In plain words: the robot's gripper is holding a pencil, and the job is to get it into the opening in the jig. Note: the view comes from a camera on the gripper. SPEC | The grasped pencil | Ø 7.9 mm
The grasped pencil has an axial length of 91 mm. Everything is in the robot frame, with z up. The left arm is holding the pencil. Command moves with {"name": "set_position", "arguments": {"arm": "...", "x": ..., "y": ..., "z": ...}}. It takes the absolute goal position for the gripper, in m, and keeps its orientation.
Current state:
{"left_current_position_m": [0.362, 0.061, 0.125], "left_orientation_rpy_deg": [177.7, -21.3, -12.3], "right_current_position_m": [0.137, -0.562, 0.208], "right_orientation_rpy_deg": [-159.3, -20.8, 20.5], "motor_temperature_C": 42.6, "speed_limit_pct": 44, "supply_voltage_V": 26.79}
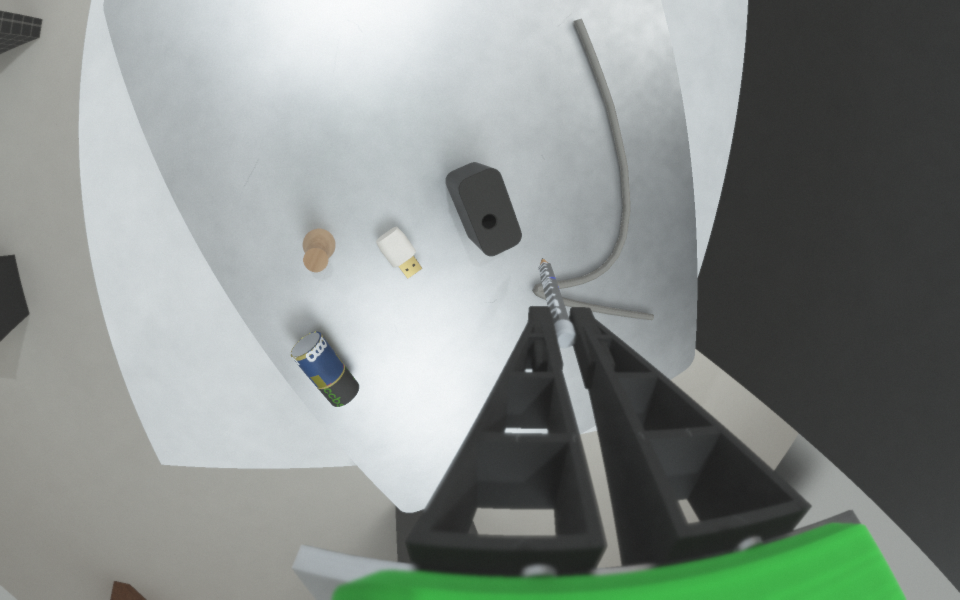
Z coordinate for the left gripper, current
0.125
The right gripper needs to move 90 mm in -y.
{"name": "set_position", "arguments": {"arm": "right", "x": 0.137, "y": -0.652, "z": 0.208}}
